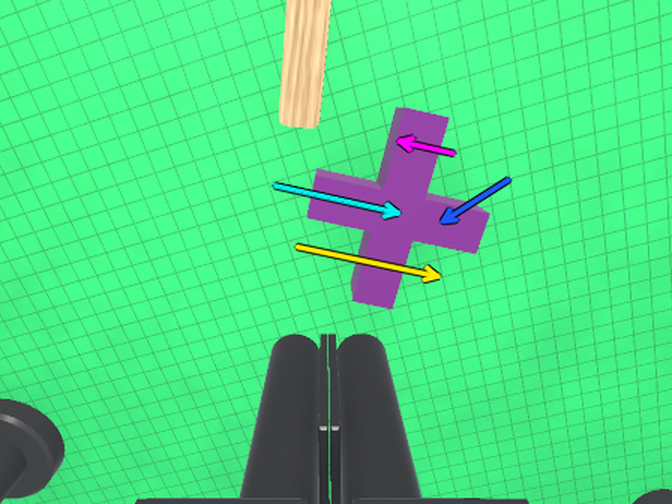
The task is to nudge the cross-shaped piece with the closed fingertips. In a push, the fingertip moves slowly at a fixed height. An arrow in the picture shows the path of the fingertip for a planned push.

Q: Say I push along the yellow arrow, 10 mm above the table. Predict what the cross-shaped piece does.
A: It slides, and turns counterclockwise by about 55° (seen from above).
